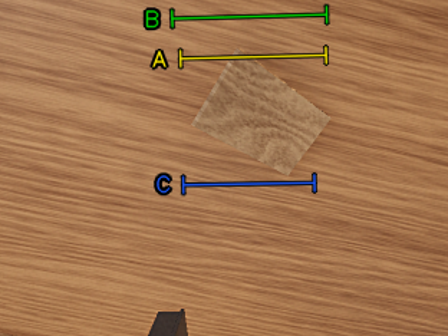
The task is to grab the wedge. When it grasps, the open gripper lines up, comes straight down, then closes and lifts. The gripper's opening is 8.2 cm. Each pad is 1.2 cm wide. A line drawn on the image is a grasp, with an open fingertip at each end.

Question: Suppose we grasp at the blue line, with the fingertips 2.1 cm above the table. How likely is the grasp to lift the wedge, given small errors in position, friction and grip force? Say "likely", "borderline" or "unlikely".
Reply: unlikely
